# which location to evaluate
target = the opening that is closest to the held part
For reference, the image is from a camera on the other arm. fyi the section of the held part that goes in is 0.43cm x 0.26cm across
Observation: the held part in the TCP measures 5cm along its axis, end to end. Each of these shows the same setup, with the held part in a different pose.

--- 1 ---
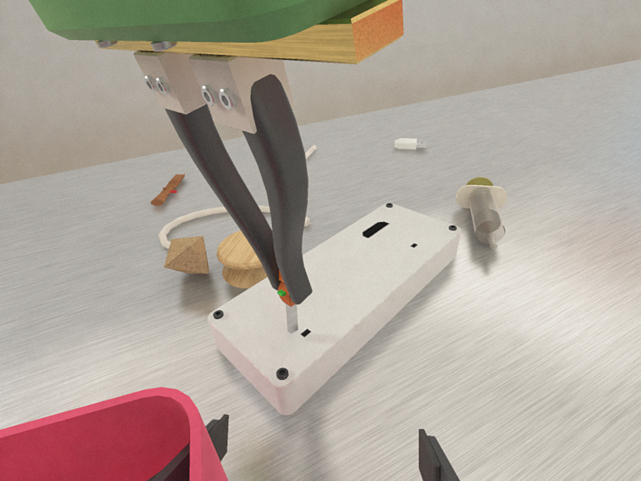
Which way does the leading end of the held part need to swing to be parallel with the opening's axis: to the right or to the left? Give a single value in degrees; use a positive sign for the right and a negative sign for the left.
3
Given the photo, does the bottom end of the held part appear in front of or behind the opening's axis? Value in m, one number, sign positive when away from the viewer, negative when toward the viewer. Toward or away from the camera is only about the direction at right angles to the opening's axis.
-0.0002
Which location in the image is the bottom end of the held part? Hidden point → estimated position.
(292, 330)

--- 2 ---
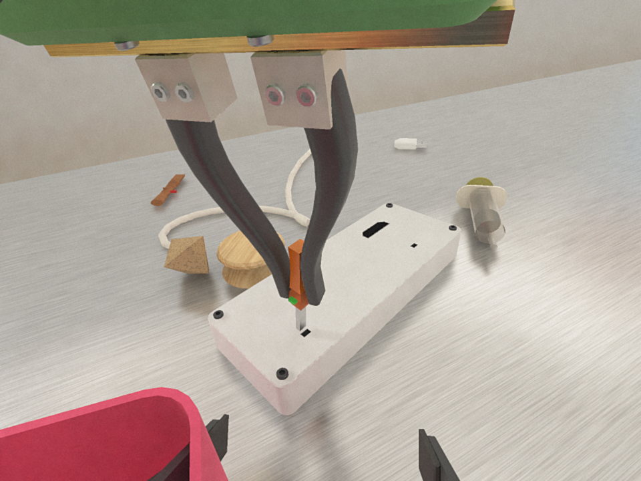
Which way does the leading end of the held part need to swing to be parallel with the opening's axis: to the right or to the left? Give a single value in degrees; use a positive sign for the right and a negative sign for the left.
4
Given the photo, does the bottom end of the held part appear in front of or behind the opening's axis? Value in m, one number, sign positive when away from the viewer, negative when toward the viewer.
0.0017
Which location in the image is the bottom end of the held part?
(301, 327)

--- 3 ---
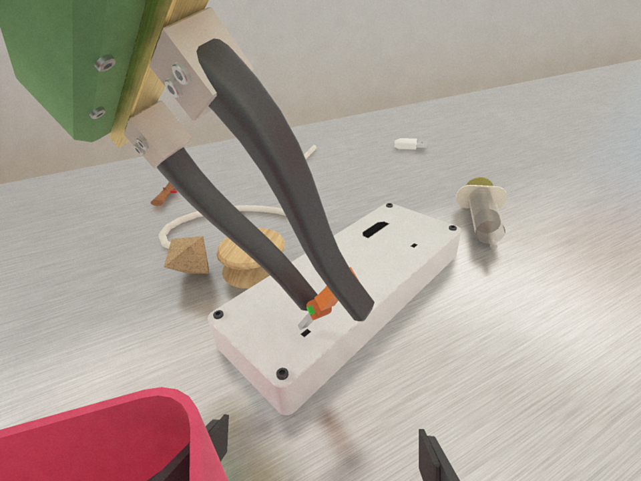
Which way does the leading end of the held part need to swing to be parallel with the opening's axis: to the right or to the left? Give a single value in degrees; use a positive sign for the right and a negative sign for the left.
22
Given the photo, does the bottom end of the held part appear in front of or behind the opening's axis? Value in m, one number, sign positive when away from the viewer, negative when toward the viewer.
0.0013
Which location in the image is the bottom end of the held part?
(302, 326)

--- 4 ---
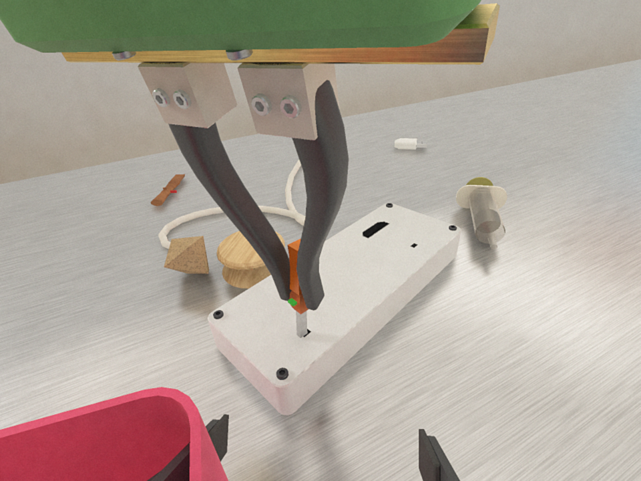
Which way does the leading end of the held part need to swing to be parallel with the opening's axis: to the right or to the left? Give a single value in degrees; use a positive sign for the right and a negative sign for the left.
3
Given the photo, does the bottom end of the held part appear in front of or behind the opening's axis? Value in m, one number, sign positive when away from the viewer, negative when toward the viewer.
-0.0011
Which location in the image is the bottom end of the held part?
(302, 334)

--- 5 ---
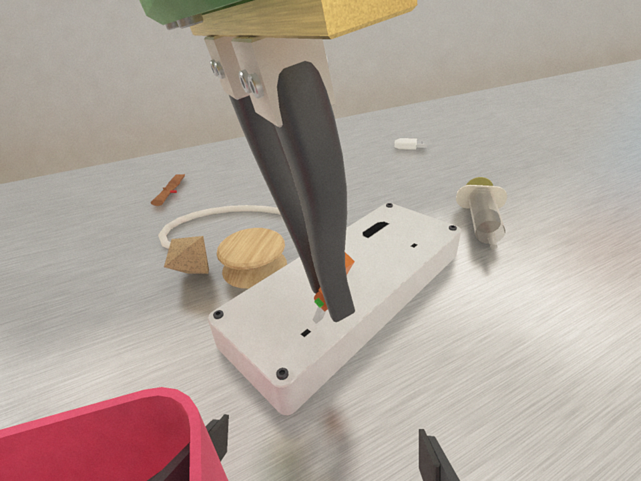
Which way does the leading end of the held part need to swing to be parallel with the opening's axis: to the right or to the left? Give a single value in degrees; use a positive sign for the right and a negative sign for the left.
12
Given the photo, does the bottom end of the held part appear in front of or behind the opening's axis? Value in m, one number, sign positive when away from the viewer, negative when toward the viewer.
0.0016
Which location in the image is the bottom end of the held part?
(317, 319)

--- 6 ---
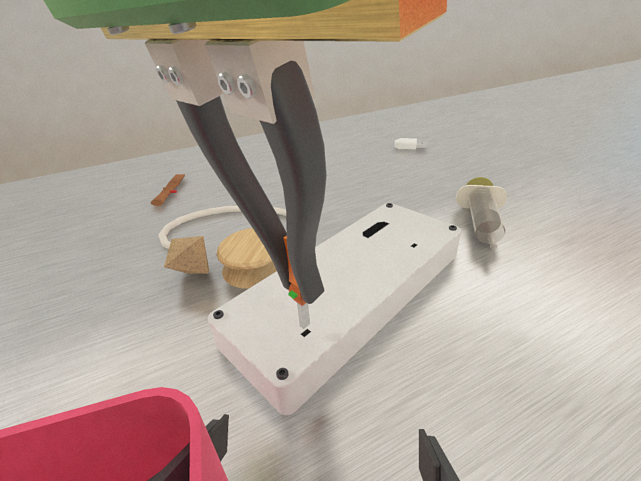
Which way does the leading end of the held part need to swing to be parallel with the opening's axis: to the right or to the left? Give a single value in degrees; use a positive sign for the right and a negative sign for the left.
0
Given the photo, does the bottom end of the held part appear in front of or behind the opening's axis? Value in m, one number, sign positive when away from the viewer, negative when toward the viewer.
0.0000
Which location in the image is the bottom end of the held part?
(305, 325)

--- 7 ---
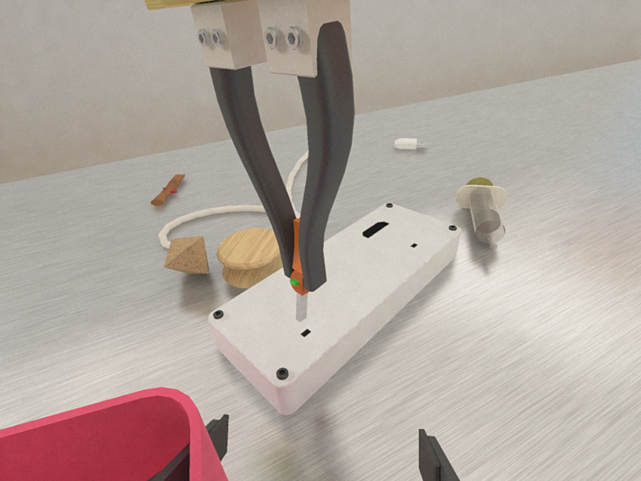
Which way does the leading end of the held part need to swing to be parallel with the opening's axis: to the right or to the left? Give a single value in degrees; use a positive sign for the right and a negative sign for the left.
7
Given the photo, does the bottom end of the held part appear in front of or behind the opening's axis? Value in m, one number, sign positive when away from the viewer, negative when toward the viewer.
-0.0008
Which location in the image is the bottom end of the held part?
(301, 318)

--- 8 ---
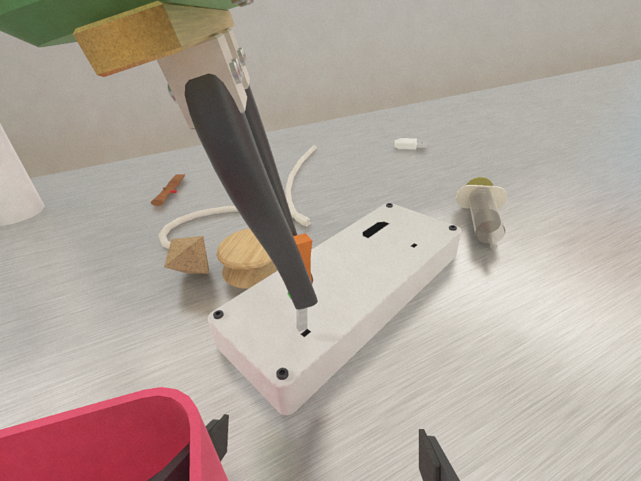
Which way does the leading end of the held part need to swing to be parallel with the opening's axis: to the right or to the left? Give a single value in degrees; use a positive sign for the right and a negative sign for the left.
4
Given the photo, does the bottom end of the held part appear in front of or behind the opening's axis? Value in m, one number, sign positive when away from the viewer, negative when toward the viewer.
-0.0003
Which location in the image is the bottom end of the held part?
(301, 328)
